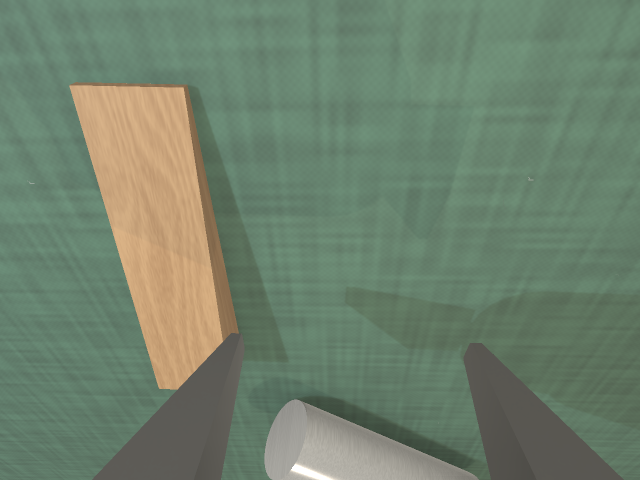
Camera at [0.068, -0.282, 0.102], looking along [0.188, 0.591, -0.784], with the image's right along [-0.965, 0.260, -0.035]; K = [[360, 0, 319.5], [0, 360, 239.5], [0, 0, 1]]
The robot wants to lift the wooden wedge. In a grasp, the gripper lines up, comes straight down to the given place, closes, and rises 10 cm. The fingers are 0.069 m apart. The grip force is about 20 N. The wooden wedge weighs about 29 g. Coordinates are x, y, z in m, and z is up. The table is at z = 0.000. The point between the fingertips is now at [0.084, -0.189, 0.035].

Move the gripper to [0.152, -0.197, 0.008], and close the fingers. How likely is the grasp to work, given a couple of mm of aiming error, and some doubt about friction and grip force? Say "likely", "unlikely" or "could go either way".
likely
